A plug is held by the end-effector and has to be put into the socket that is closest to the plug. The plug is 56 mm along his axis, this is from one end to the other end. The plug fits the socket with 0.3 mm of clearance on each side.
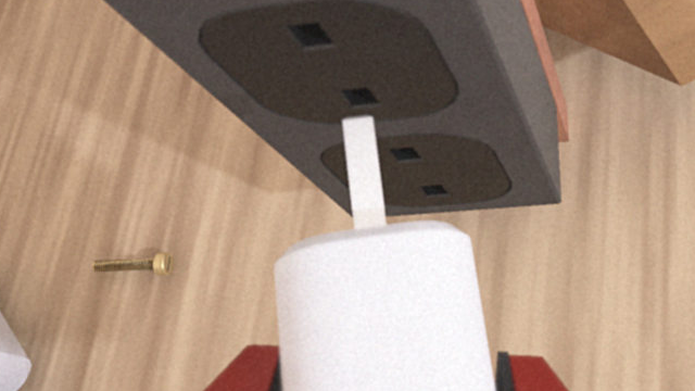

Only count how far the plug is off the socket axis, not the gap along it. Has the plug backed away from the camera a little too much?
Yes

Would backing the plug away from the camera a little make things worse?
Yes

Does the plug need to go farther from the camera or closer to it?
Closer to the camera, by 1 mm.

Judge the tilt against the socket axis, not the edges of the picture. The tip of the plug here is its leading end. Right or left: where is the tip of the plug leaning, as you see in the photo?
left

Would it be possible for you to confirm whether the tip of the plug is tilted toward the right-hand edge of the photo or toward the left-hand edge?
It is tilted toward the left-hand edge.

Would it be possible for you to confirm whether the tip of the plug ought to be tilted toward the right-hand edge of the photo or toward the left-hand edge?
It ought to be tilted toward the right-hand edge.

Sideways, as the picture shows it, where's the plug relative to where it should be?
Too far right

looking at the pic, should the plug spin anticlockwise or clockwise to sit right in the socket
anticlockwise

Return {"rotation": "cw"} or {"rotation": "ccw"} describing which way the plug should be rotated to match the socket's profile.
{"rotation": "ccw"}
